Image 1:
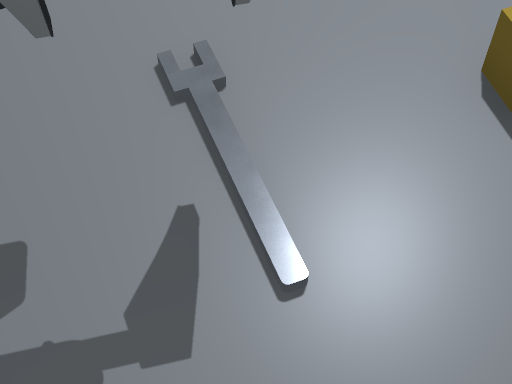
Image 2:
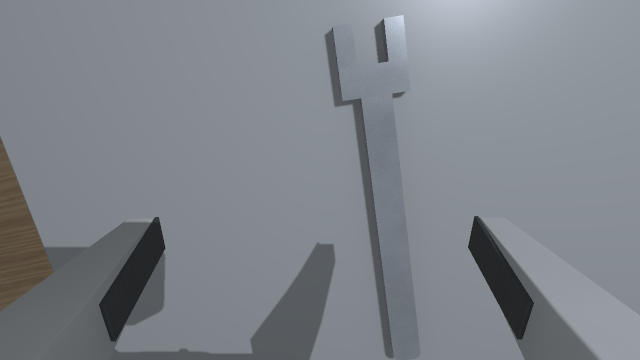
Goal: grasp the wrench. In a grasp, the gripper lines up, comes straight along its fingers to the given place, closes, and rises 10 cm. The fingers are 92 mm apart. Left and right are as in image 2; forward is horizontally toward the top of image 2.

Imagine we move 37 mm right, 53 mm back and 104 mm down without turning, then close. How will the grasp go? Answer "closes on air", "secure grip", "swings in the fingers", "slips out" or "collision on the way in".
secure grip

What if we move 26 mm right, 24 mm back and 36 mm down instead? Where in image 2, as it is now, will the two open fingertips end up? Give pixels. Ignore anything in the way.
(267, 260) and (499, 259)

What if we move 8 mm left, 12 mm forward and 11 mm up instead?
(114, 205) and (459, 204)

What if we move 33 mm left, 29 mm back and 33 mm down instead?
(115, 273) and (350, 272)

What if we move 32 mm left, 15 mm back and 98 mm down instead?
(172, 197) and (343, 196)

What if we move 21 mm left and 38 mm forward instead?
(74, 102) and (406, 102)

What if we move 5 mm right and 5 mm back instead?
(181, 246) and (486, 245)

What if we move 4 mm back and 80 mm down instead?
(223, 184) and (410, 183)
